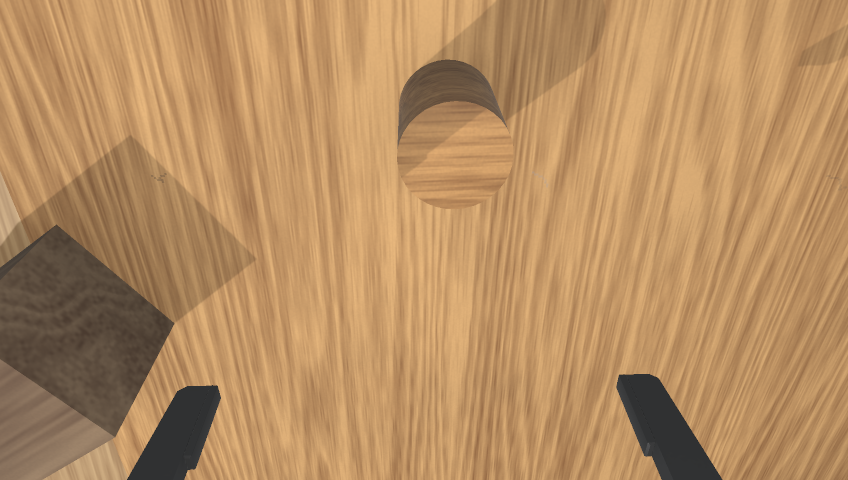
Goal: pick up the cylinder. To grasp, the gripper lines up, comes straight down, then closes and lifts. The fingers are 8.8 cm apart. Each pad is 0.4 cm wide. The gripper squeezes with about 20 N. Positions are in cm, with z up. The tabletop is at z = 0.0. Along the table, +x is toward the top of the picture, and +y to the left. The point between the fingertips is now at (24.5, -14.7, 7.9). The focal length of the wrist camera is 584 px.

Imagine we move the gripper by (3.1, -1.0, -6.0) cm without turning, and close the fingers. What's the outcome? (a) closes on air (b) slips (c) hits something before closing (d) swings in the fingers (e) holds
e
